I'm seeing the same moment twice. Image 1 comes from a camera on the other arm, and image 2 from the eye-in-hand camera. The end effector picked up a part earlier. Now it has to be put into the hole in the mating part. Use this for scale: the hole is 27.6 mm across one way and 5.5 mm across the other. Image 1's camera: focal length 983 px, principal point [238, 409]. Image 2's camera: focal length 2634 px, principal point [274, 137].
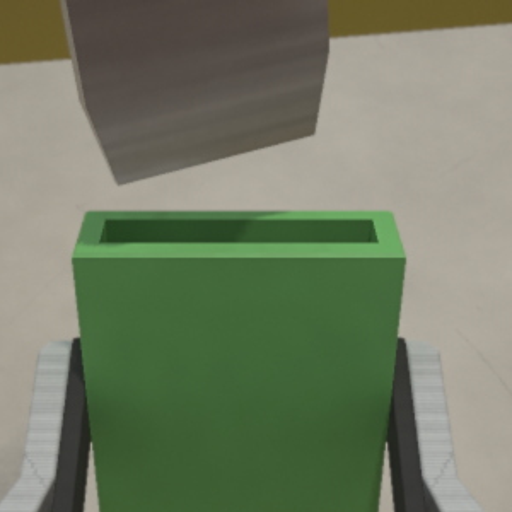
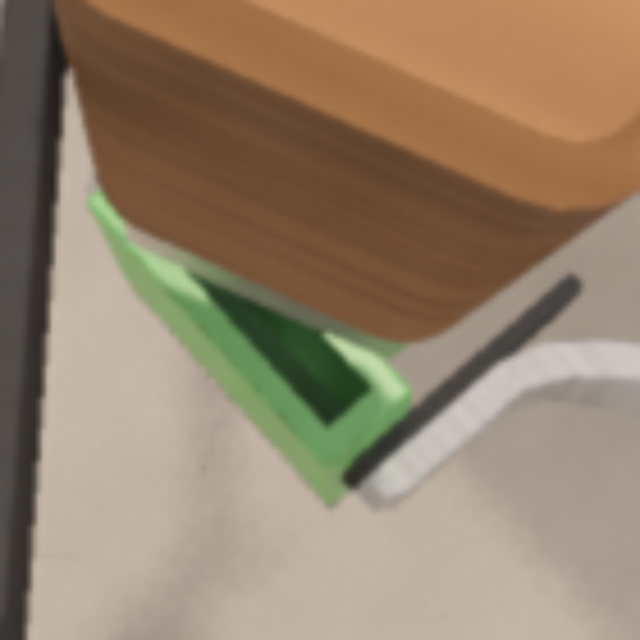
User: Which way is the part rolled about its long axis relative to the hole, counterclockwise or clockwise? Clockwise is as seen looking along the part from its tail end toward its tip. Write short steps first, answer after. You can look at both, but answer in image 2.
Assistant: Across its tip, its midline runs from [152, 248] to [369, 346]
Matched to the hole, that would run from [181, 208] to [340, 386]
So it's rolled about 24° counterclockwise
Final answer: Counterclockwise
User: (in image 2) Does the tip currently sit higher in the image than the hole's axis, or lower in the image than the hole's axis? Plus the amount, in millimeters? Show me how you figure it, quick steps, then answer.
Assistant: Tip at [260, 297], hole at [247, 294]
Gap along the axis ≈ 7.7 mm
Pushed straight in, it lands at [263, 310]
Its miss has a component of 16.3 px toward the bottom of the picture
Scale that way ≈ 11.07 px/mm
Offset = 16.3 / 11.07 = 1.5 mm
Final answer: 1.5 mm lower
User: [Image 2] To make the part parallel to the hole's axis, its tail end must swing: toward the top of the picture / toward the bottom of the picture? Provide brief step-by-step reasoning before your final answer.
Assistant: Tip at [260, 297]
50 mm back along its center line: [283, 233]
If it were straight, that would be at [235, 183]
The difference has a component of 49.9 px toward the bottom of the picture
At about 14.48 px/mm, that's 49.9 / 14.48 = 3.4 mm
Its tail end leans asin(3.4 / 50) = 4° that way, so its tip points toward the top of the picture
Final answer: Up
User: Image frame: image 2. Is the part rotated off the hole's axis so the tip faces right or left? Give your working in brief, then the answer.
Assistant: Tip at [260, 297]
50 mm back along its center line: [283, 233]
If it were straight, that would be at [235, 183]
The difference has a component of 47.7 px right
At about 14.73 px/mm, that's 47.7 / 14.73 = 3.2 mm
Its tail end leans asin(3.2 / 50) = 4° that way, so its tip points left
Final answer: Left
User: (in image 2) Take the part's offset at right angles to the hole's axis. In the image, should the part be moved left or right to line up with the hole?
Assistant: Left
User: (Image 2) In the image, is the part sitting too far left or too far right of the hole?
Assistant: Right
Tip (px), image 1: [217, 158]
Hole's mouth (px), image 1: [238, 230]
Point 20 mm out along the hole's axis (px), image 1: [238, 24]
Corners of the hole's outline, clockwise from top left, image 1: [105, 219], [372, 219], [378, 243], [99, 243]
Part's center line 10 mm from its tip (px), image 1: [205, 52]
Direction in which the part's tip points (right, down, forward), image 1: [0.09, 0.81, 0.58]
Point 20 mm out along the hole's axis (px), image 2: [237, 256]
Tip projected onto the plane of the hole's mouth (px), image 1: [218, 231]
